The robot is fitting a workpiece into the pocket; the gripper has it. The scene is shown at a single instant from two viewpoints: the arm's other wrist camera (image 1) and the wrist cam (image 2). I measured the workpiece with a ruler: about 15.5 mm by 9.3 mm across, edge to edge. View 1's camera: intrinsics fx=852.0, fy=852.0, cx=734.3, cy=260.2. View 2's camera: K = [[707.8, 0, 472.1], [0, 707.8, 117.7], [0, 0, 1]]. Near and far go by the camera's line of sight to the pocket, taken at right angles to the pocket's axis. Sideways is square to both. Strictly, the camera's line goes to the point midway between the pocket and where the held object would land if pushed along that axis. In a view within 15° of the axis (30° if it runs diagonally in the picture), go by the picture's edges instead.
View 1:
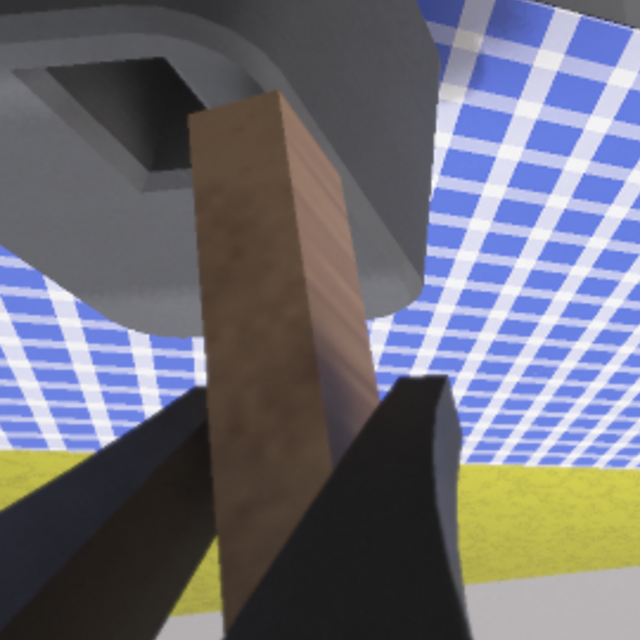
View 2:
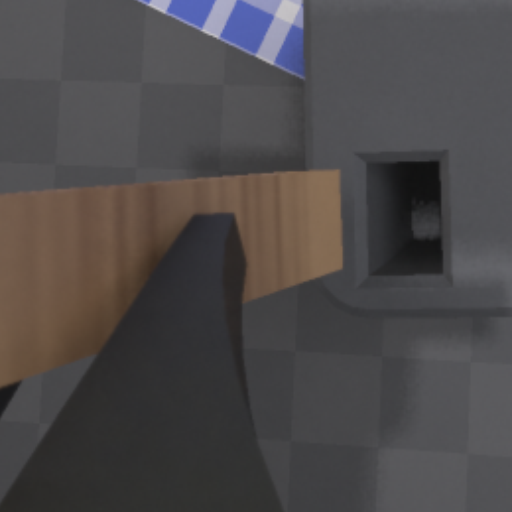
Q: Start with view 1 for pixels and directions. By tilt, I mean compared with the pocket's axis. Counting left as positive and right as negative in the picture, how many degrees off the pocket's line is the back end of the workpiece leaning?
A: -11°
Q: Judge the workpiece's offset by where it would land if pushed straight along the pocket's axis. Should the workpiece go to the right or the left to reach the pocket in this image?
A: The left
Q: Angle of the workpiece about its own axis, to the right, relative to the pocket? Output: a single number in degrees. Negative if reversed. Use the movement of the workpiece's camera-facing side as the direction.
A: -1
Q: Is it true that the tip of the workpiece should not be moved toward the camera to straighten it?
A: No
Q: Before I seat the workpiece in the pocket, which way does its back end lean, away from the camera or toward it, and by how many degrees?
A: Toward the camera, by 9 degrees.
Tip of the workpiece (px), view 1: x=269, y=145
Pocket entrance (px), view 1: x=152, y=130
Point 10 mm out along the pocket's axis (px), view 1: x=131, y=202
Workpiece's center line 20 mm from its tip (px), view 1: x=288, y=288
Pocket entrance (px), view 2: x=402, y=219
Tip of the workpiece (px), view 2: x=316, y=219
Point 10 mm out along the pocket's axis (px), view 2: x=390, y=225
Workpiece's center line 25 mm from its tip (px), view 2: x=210, y=240
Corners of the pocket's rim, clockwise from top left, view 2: x=363, y=163, x=438, y=160, x=441, y=276, x=366, y=277
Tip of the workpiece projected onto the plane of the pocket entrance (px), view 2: x=322, y=217
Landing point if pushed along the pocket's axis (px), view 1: x=274, y=123
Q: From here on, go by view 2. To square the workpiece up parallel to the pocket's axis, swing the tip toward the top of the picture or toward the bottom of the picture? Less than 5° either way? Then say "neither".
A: neither
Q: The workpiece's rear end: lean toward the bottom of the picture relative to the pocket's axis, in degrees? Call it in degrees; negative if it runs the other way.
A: +1
